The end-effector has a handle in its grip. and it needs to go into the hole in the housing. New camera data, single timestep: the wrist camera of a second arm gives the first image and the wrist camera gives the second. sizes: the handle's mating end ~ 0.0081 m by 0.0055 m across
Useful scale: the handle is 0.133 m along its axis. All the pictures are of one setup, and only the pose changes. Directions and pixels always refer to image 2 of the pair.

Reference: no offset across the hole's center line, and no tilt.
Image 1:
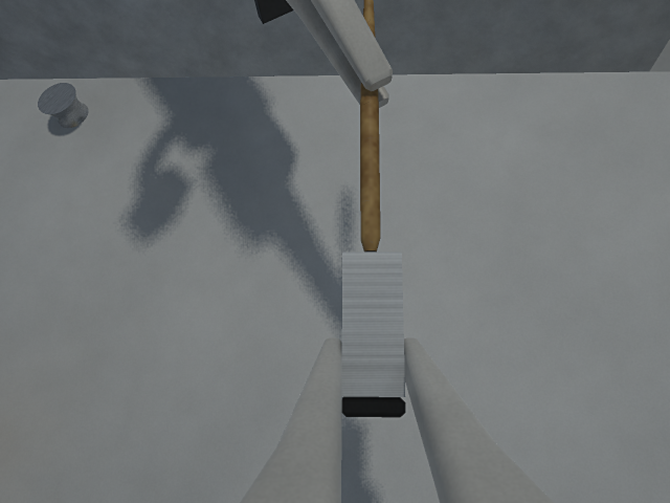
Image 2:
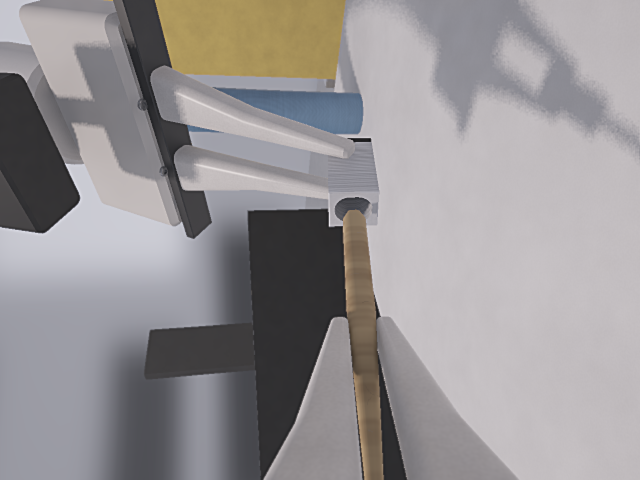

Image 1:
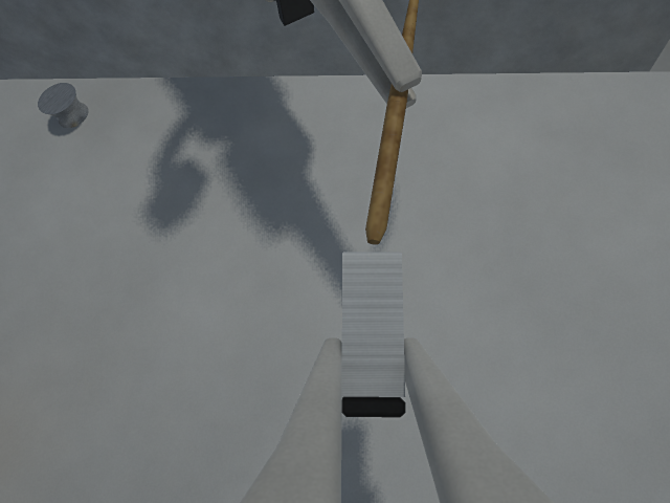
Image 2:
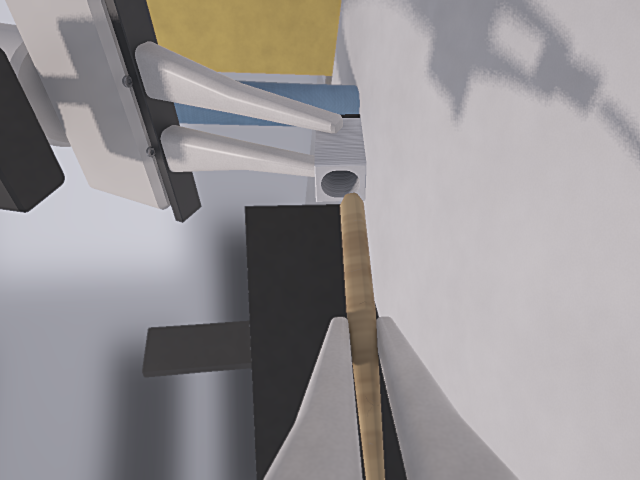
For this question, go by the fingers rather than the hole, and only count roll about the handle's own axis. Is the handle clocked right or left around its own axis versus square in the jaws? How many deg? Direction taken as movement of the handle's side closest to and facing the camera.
12 degrees left
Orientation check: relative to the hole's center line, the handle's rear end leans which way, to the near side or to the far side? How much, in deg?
10 degrees to the far side
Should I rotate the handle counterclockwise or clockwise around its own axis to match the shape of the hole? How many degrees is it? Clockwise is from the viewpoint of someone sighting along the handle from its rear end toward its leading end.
12 degrees clockwise
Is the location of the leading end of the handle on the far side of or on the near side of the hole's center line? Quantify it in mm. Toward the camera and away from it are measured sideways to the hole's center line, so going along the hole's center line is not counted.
1.3 mm to the far side
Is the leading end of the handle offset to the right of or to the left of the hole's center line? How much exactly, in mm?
3.5 mm right
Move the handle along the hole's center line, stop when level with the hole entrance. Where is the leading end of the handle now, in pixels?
(350, 186)

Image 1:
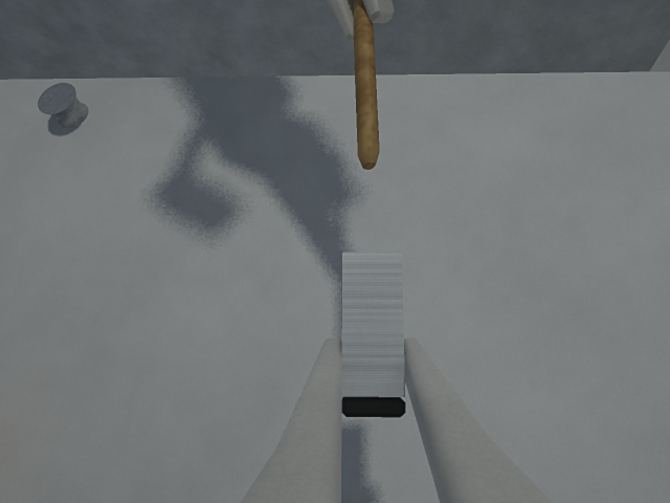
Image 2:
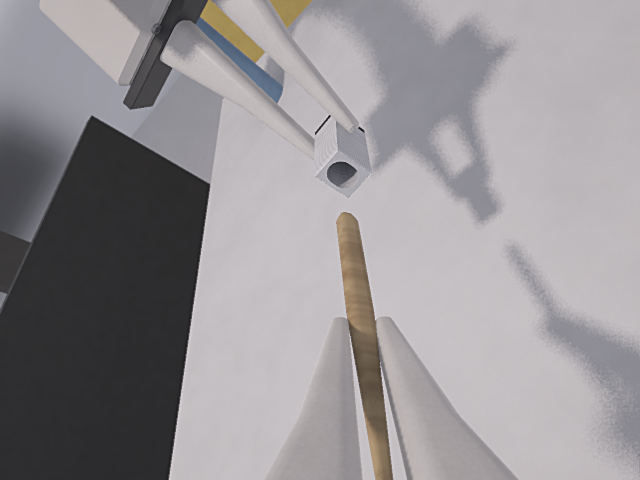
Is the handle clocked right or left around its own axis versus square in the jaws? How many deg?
21 degrees right
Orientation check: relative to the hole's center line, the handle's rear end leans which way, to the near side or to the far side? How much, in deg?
0 degrees
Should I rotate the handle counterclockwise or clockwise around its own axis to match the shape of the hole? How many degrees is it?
18 degrees clockwise
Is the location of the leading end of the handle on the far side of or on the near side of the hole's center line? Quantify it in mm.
0.2 mm to the near side
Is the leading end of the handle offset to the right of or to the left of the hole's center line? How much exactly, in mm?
0.1 mm right
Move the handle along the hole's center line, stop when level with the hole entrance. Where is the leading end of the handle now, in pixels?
(343, 174)

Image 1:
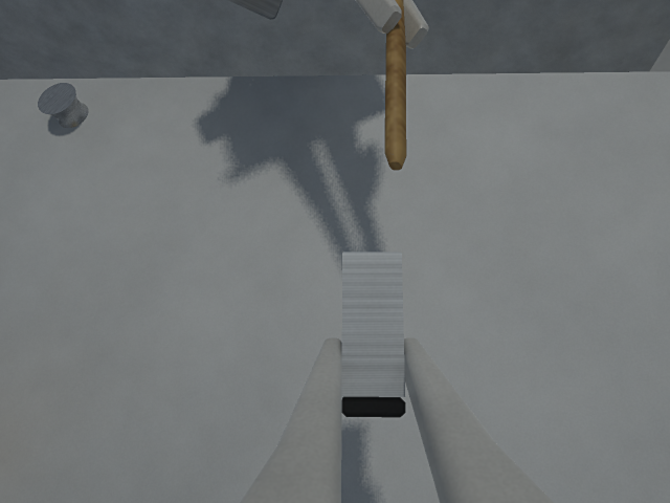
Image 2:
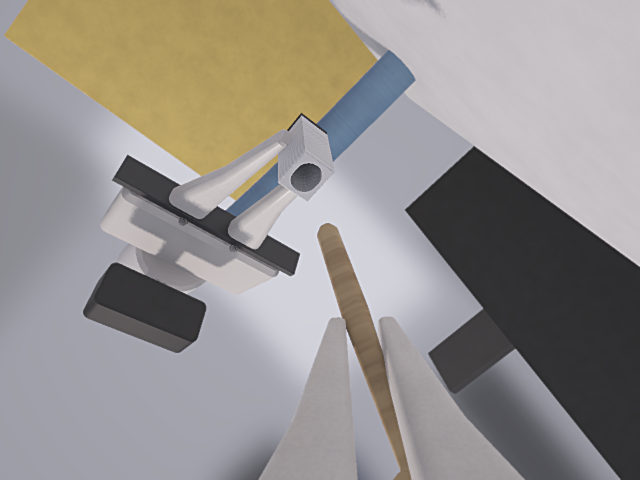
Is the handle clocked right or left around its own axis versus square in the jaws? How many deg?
24 degrees left
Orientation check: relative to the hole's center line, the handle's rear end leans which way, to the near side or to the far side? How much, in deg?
3 degrees to the near side
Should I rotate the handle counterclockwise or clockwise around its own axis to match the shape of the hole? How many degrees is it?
25 degrees counterclockwise
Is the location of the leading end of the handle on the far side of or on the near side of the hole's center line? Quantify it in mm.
5.5 mm to the far side
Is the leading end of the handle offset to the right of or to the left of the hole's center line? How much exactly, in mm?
5.0 mm right
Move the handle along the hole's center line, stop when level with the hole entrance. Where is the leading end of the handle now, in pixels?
(320, 188)

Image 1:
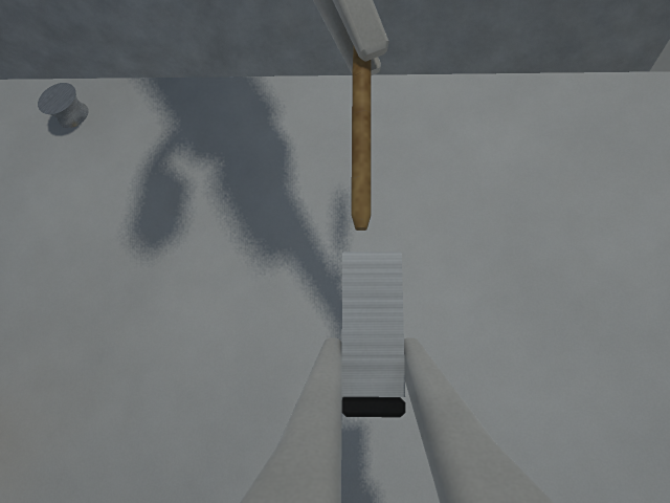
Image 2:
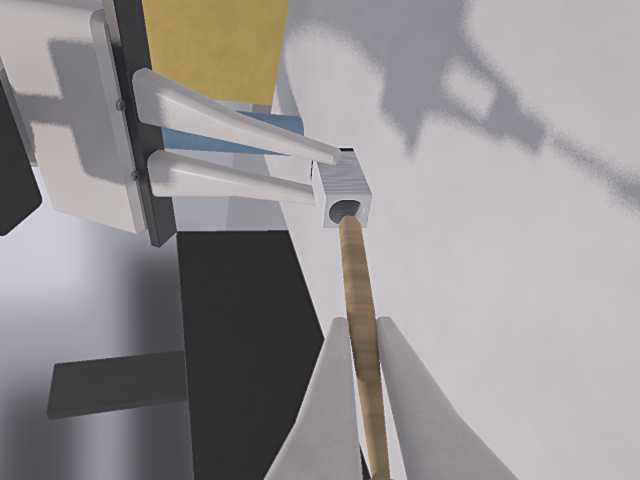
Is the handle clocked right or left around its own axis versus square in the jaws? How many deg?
9 degrees right
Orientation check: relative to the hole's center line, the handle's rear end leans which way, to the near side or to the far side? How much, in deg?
2 degrees to the near side
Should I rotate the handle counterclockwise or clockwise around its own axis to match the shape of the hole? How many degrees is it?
2 degrees counterclockwise
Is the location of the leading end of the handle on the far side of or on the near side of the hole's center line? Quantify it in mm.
2.8 mm to the near side
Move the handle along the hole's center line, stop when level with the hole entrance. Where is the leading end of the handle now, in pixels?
(345, 206)
